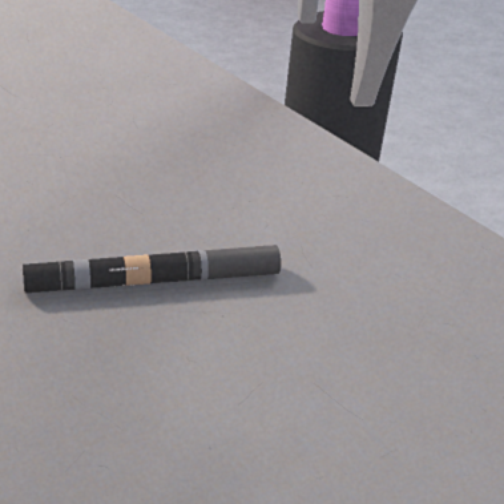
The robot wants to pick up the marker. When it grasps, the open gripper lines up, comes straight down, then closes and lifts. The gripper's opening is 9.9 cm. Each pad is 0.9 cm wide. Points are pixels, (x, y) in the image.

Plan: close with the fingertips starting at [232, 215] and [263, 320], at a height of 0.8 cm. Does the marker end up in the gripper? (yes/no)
yes
